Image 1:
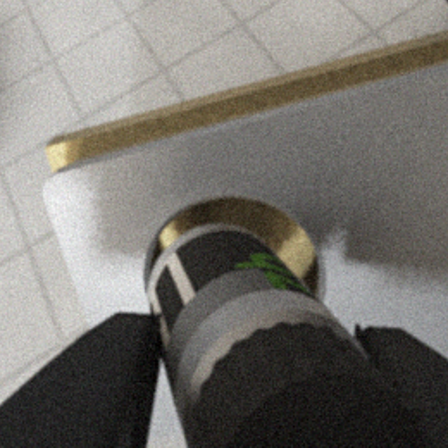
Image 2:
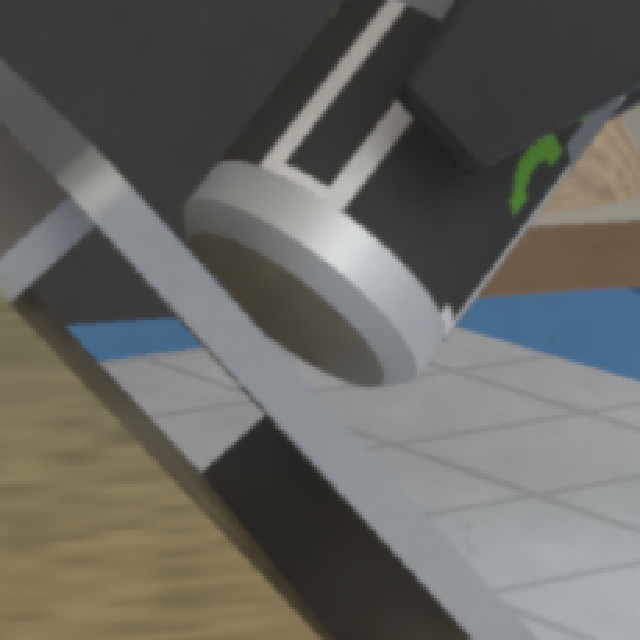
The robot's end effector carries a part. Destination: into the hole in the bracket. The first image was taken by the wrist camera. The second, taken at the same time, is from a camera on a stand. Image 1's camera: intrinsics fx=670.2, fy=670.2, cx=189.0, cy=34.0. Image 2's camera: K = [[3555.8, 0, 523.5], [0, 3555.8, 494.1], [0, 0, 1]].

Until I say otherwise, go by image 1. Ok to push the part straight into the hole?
Not yet. Swing the part's rear end 14° to the left and 11° further from the camera, pivoting on its leading end. Shift the part 3.5 mm to the right. Then slide it straight in.
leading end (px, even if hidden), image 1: [214, 288]
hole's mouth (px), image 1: [234, 280]
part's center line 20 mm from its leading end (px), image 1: [242, 339]
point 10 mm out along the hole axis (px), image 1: [233, 312]
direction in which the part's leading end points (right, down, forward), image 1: [-0.18, 0.00, 0.98]
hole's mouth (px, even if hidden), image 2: [258, 338]
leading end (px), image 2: [285, 310]
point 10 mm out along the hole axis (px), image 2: [344, 259]
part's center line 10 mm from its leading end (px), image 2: [354, 221]
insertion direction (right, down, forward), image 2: [-0.74, 0.67, -0.04]
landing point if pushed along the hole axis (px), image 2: [257, 336]
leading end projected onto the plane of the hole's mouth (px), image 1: [214, 279]
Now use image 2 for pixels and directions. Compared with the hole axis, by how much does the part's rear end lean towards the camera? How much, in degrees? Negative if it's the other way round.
-14
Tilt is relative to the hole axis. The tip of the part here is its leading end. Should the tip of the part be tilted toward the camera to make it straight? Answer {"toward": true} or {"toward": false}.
{"toward": false}
